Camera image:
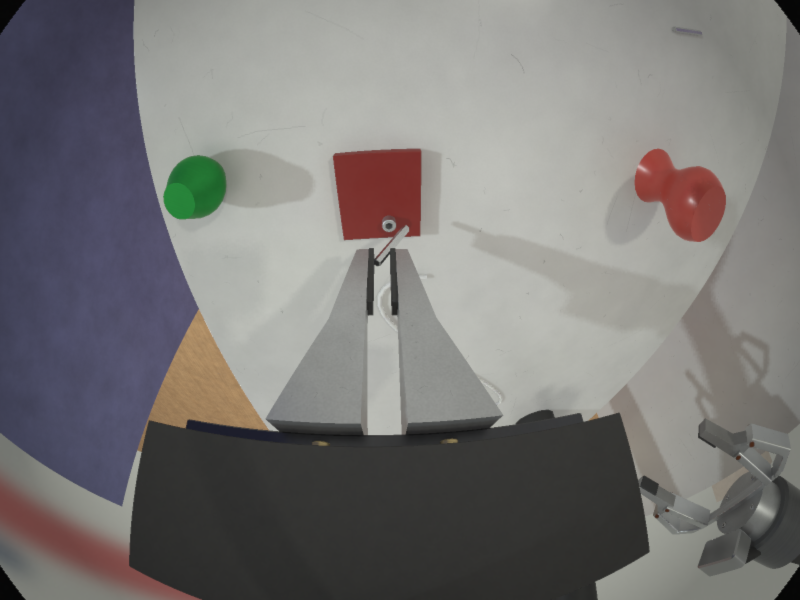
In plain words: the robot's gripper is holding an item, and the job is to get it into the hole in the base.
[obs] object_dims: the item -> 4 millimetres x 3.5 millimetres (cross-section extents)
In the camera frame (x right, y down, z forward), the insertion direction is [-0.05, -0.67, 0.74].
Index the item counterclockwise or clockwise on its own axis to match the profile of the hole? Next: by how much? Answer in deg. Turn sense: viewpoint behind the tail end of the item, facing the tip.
Can't tell exactly from this view: probably between 16° clockwise and 20° counterclockwise. A closer look or another angle would help.
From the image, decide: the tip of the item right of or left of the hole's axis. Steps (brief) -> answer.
Tip at x=406, y=228, hole at x=389, y=226
Gap along the axis ≈ 5.5 mm
Pushed straight in, it lands at x=405, y=223
Its miss has a component of 16.6 px right
Scale that way ≈ 1.87 px/mm
Offset = 16.6 / 1.87 = 8.9 mm
Final answer: Right
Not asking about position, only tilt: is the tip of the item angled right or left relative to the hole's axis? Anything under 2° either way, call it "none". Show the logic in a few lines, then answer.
Tip at x=406, y=228
30 mm back along its center line: x=379, y=259
If it were straight, that would be at x=410, y=260
The difference has a component of 30.8 px left
At about 2.26 px/mm, that's 30.8 / 2.26 = 13.6 mm
Its tail end leans asin(13.6 / 30) = 27° that way, so its tip points right
Final answer: Right
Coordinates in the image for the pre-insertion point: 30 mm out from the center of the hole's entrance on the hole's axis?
x=390, y=257
